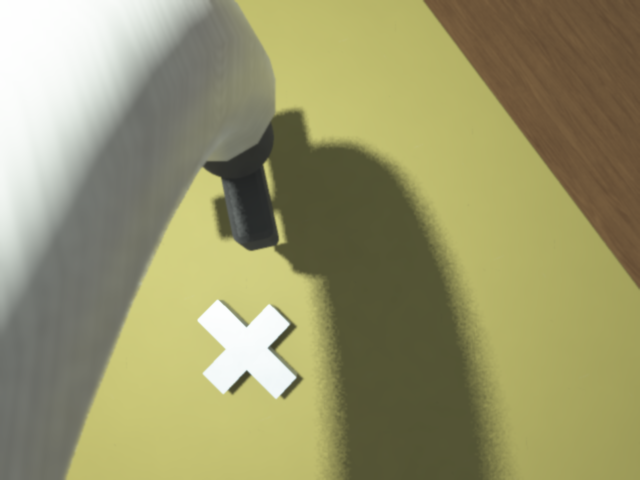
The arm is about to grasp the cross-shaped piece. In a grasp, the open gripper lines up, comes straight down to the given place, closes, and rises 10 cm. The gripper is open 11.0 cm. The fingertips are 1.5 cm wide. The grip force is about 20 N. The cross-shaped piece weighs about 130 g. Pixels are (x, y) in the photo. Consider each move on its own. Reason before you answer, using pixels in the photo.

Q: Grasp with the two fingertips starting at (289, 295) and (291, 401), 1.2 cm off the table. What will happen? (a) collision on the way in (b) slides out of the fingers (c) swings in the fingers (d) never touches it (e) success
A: Way in: clear.
The fingers overlap it by 1.6 cm from their tips.
They meet a corner or a slope.
That's too steep for friction to hold.
Answer: b

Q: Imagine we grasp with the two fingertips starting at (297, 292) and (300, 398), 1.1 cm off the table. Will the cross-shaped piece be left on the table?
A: Way in: clear.
The fingers overlap it by 1.6 cm from their tips.
They only catch its edge, so the first finger pushes it aside.
Answer: Yes

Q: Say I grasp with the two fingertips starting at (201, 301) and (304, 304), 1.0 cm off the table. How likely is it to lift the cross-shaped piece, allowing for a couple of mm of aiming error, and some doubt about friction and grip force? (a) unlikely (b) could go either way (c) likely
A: Way in: clear.
The fingers overlap it by 1.8 cm from their tips.
They meet a corner or a slope.
That's too steep for friction to hold.
Answer: a
